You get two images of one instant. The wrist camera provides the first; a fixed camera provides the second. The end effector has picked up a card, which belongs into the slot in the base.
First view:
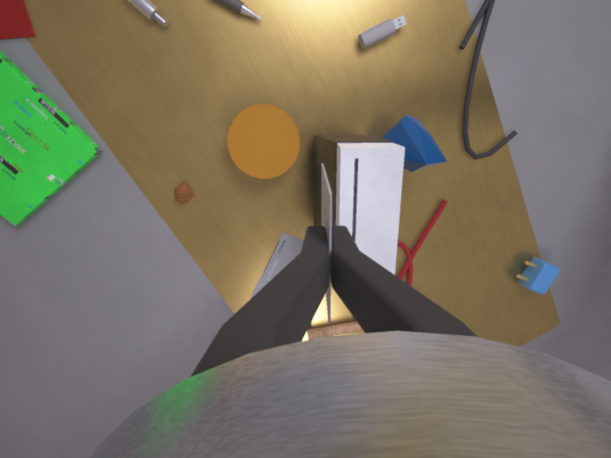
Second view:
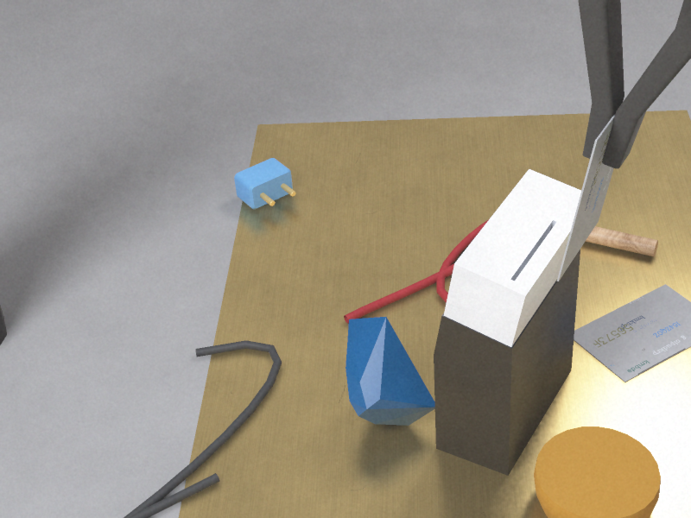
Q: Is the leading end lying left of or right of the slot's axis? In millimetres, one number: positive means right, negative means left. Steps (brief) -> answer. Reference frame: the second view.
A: Leading end at [578, 250], slot at [534, 249]
Gap along the axis ≈ 10.5 mm
Pushed straight in, it lands at [573, 265]
Its miss has a component of 42.0 px right
Scale that way ≈ 1.98 px/mm
Offset = 42.0 / 1.98 = 21.2 mm
Final answer: 21.2
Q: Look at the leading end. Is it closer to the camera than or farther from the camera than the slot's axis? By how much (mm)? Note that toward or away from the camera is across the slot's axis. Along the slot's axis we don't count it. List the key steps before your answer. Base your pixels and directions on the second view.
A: The second view: leading end at [578, 250], slot at [534, 249]
The first view: leading end at [322, 207], slot at [355, 201]
Let g be the gap along the axis, d the offset away from the second view's camera, and s the offset to the right in the second view
s ≈ 21.2 mm
In the second view it looks 5.1 mm out along the axis: 0.76 g + 0.65 d - 0.02 s = 5.1
In the first view it looks -5.5 mm out along the axis: 0.27 g + 0.94 d - 0.22 s = -5.5
Solving: g = 10.6 mm, d = -3.9 mm
Final answer: 3.9 mm closer
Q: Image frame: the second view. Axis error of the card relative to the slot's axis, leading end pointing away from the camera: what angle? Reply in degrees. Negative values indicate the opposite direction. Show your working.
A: Leading end at [578, 250]
50 mm back along its center line: [600, 173]
If it were straight, that would be at [601, 173]
The difference has a component of 0.4 px closer to the camera
At about 1.26 px/mm, that's 0.4 / 1.26 = 0.3 mm
Its rear end leans asin(0.3 / 50) = 0° that way
Final answer: 0
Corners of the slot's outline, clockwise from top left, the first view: [354, 158], [358, 158], [355, 241], [351, 241]
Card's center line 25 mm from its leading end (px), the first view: [323, 218]
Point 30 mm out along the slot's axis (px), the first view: [361, 214]
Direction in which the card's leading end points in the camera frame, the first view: [0.01, -0.31, 0.95]
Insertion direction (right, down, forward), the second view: [-0.09, 0.73, 0.68]
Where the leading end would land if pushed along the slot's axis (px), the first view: [321, 202]
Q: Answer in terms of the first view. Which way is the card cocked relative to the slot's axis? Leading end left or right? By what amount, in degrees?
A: 1 deg left
